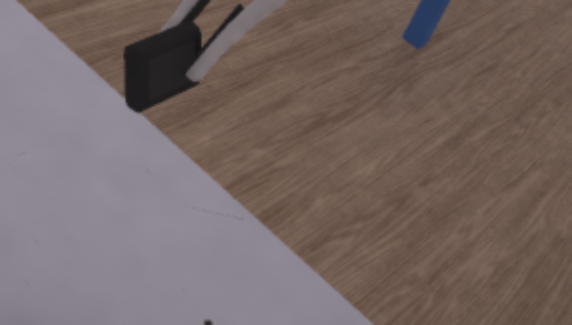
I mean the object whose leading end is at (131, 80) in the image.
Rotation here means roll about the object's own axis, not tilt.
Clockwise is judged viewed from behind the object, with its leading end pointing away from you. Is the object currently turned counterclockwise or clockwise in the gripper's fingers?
Clockwise
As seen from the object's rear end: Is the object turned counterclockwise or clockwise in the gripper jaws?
Clockwise
